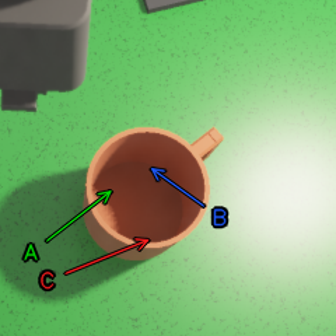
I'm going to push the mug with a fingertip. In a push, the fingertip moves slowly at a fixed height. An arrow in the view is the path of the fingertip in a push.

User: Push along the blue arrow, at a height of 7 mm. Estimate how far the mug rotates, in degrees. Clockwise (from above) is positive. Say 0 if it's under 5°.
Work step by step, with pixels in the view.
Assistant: The push goes from [203, 205] to [152, 169].
In the view, it goes mostly left.
The center of mass is at [145, 195]. Projected to the push's height, it's at [140, 202].
The push's line passes above the center of mass.
Pushing left, above the center of mass, turns it counterclockwise.
Answer: -31
